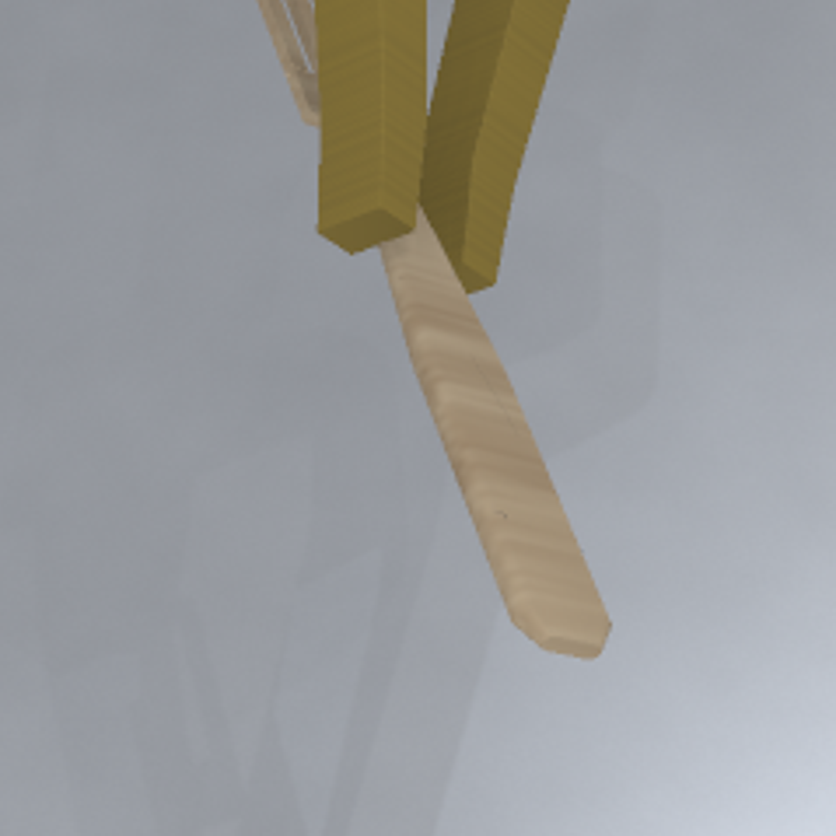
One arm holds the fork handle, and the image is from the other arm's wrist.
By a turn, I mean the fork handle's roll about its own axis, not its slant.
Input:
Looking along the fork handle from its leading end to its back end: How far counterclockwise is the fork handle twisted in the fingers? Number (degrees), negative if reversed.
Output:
+16

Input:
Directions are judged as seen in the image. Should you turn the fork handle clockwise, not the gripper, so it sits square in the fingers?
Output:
yes
